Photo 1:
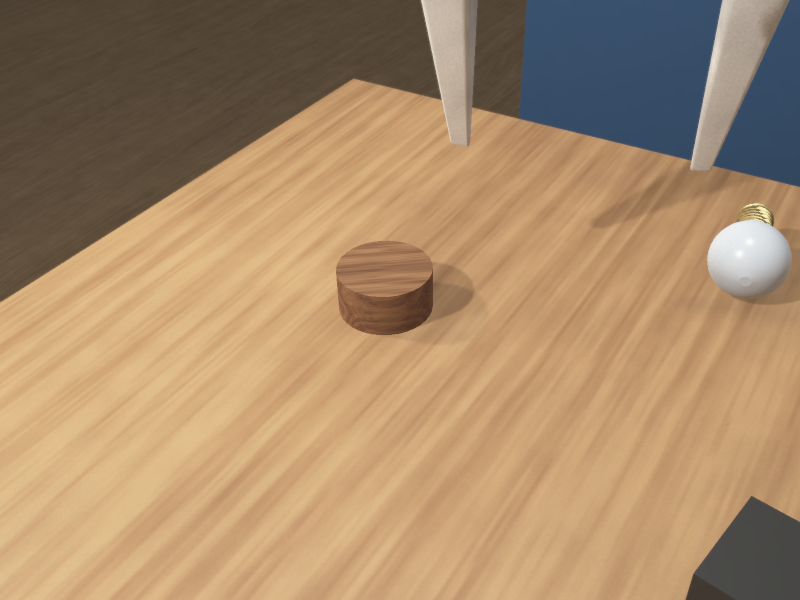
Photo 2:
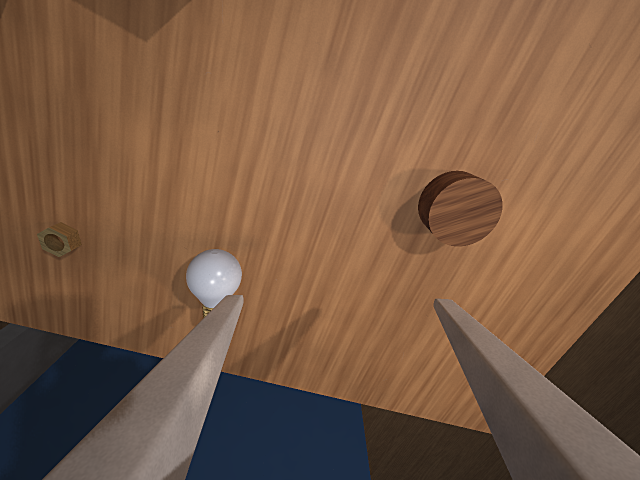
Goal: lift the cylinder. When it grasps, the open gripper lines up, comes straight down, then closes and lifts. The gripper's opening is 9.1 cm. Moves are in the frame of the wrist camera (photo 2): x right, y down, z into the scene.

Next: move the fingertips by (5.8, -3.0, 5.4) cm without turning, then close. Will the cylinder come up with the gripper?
No

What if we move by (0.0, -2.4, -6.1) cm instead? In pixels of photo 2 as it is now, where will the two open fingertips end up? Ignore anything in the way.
(183, 256) and (522, 263)

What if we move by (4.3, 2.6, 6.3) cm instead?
(328, 318) and (459, 320)
